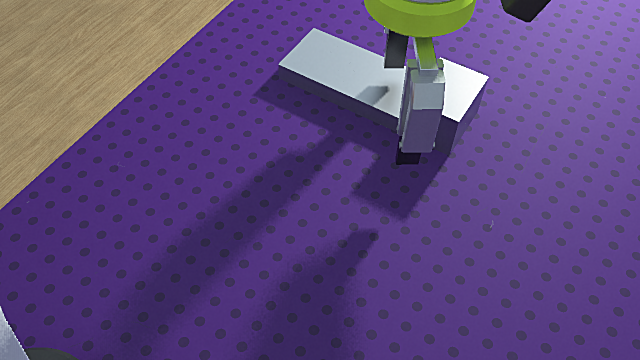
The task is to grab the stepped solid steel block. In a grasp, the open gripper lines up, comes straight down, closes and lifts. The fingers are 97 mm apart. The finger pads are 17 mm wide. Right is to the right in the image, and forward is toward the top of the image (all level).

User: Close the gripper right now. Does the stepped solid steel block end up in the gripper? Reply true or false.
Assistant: false
